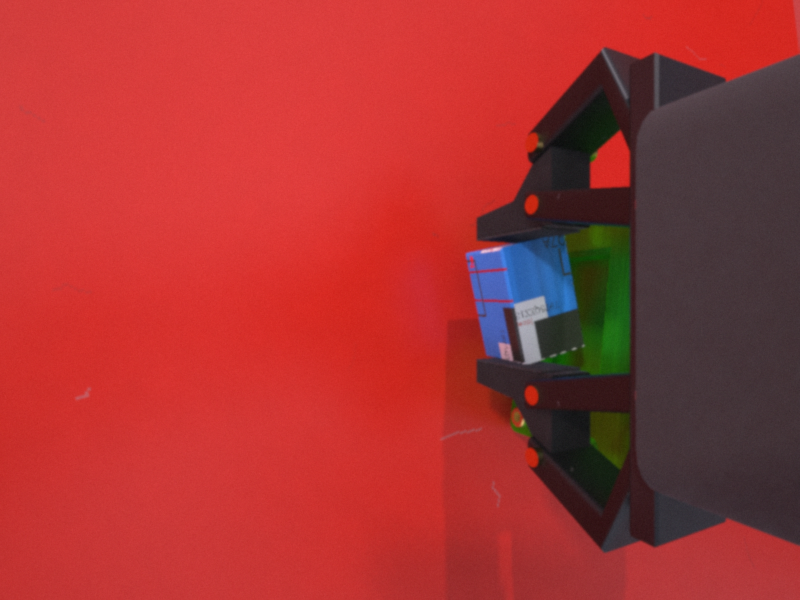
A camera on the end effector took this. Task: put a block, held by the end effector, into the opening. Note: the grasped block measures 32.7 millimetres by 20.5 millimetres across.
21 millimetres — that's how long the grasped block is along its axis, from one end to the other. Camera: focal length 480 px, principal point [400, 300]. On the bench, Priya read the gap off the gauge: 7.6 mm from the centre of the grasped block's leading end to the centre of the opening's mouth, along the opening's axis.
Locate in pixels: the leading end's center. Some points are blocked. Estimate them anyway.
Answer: [552, 289]
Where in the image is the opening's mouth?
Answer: [569, 314]
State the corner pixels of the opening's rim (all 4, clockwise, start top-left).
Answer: [546, 259], [606, 252], [595, 378], [536, 368]
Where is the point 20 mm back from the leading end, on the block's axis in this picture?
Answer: [496, 305]
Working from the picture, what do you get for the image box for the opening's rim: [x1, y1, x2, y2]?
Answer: [536, 252, 606, 378]
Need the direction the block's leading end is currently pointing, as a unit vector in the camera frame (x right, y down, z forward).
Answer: [0.92, -0.23, 0.33]
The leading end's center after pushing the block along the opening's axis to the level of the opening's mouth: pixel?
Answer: [571, 292]
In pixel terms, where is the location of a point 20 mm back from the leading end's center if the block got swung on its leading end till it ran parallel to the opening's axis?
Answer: [499, 280]
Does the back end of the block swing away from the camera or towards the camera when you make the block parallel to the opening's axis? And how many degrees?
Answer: Towards, 4°
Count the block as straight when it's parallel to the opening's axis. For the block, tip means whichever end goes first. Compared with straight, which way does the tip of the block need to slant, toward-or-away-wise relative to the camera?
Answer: Away from the camera
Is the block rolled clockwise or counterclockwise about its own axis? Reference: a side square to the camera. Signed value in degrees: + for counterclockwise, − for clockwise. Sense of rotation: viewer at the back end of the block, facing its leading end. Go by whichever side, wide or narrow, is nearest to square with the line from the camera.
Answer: -9
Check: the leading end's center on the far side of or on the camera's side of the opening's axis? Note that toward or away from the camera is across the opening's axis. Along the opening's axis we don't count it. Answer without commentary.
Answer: Far side
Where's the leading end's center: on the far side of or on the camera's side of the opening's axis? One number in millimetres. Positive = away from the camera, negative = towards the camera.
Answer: +0.7
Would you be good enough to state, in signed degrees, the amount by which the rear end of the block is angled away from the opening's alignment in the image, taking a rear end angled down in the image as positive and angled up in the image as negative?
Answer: +21°
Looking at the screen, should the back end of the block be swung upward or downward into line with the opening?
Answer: upward
